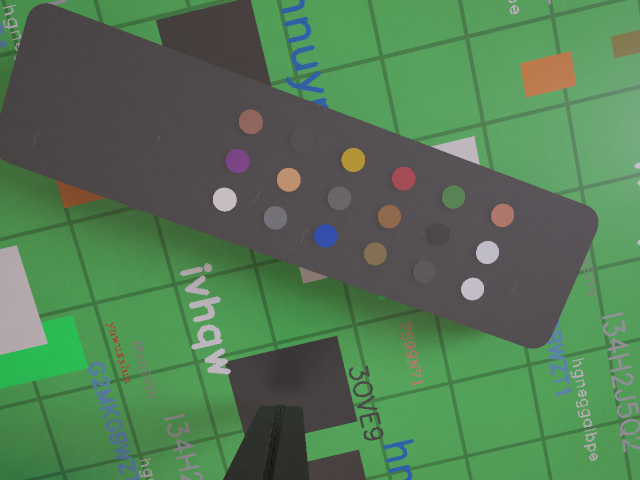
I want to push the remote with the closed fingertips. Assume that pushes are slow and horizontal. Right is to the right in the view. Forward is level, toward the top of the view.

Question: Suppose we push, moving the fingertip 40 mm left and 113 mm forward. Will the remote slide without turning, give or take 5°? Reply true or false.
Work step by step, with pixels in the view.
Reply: The push goes from (281, 412) to (149, 70).
In the view, it goes mostly up.
The center of mass is at (302, 186).
The push's line passes left of the center of mass.
Pushing up, left of the center of mass, turns it clockwise.
Answer: false

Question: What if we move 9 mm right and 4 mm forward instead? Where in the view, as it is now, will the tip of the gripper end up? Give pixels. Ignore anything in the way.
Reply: (307, 399)
